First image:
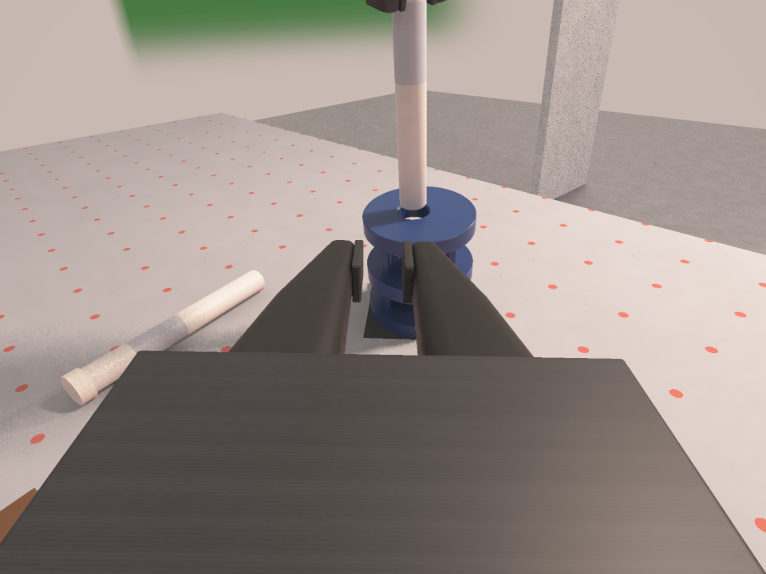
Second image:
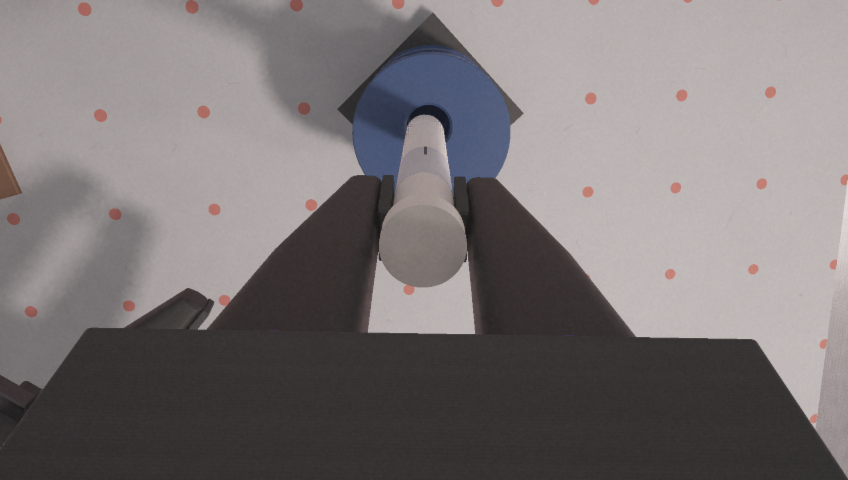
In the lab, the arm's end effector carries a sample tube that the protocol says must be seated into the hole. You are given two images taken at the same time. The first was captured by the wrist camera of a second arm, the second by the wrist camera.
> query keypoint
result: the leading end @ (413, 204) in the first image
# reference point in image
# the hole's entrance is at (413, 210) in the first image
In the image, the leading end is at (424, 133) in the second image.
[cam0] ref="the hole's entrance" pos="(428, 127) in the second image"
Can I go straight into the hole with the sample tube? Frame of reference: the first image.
No. Shift the sample tube 0.0017 m to the far side. Then guide it straight in.
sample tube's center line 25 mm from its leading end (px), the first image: (412, 152)
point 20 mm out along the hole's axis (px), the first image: (412, 170)
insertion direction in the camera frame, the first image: [0.06, 0.78, 0.62]
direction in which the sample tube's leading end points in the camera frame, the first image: [0.06, 0.78, 0.62]
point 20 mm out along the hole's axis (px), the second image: (428, 138)
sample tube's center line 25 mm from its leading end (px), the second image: (424, 148)
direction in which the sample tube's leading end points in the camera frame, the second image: [0.00, -0.33, 0.94]
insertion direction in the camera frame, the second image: [0.00, -0.33, 0.94]
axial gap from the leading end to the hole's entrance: 0.0043 m
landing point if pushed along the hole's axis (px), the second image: (424, 131)
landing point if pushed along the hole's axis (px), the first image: (413, 212)
